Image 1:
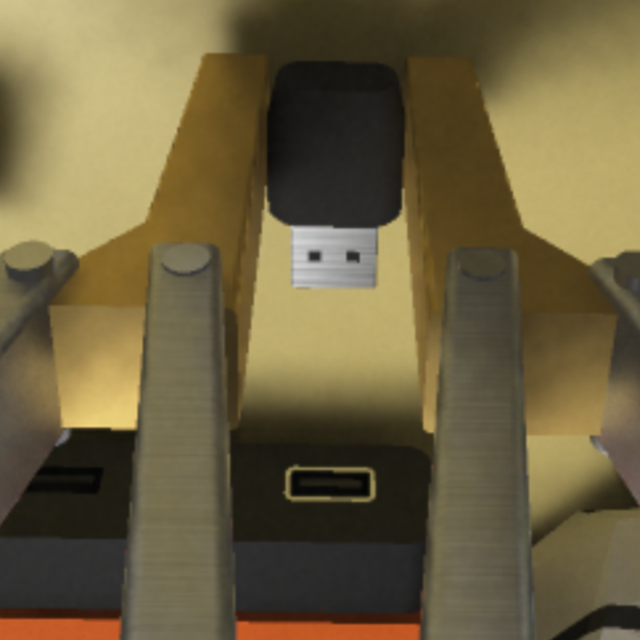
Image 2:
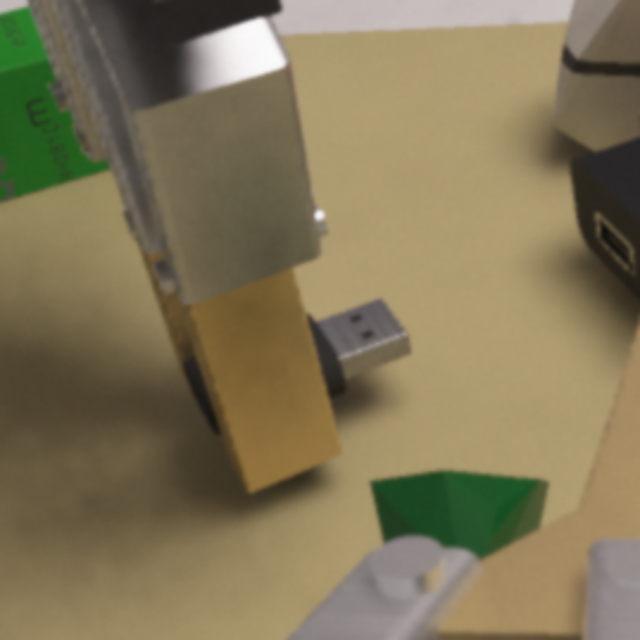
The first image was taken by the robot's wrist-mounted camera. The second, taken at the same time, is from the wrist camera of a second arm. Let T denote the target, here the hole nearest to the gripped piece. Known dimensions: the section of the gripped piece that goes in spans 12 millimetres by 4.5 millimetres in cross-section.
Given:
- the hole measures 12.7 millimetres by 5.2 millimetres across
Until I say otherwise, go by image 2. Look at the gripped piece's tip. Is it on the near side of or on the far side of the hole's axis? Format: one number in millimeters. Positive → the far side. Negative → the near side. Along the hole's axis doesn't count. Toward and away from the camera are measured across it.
0.1
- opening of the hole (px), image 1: (330, 484)
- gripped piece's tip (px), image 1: (333, 278)
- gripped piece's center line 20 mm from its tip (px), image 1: (335, 159)
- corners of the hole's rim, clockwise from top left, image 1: (290, 470), (370, 471), (370, 498), (289, 496)
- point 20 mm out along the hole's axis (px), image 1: (331, 388)
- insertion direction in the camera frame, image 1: [-0.01, 0.89, 0.46]
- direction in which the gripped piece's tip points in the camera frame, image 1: [-0.02, 0.89, 0.46]
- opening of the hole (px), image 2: (615, 243)
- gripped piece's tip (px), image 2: (397, 325)
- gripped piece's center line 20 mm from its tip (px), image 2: (279, 369)
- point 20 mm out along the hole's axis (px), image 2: (510, 282)
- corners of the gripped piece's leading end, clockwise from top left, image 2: (381, 296), (408, 332), (413, 354), (386, 318)
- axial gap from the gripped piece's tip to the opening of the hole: 40.5 mm
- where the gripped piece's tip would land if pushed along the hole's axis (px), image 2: (615, 244)
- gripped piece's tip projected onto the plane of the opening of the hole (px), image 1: (330, 483)
